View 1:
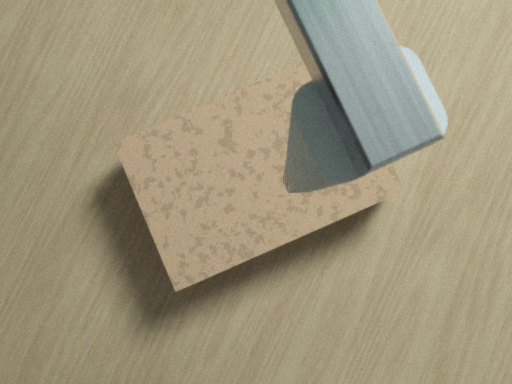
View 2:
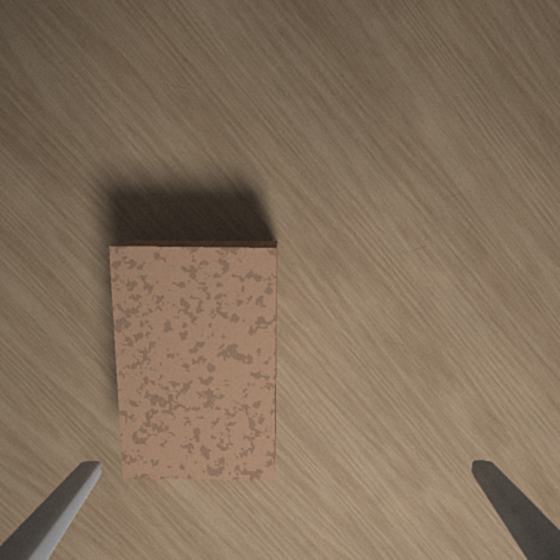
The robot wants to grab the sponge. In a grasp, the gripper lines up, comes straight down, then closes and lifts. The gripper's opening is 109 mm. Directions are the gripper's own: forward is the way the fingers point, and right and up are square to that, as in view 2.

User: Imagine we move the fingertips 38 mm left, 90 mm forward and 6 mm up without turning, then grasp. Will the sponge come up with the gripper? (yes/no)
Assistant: yes
